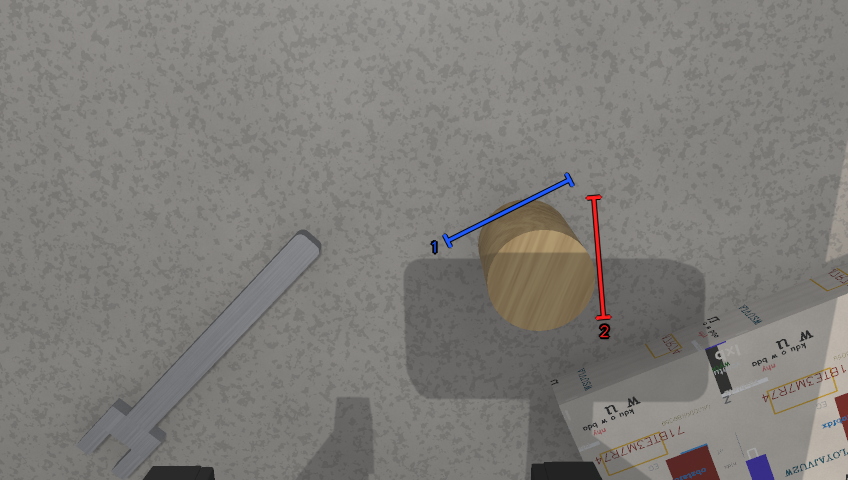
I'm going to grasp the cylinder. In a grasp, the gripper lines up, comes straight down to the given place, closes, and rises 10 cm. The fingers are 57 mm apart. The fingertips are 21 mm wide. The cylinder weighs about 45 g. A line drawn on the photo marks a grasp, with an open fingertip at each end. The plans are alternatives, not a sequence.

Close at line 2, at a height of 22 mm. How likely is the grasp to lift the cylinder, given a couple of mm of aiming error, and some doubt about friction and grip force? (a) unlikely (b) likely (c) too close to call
a

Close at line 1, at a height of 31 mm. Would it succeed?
No

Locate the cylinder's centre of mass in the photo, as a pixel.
[532, 261]
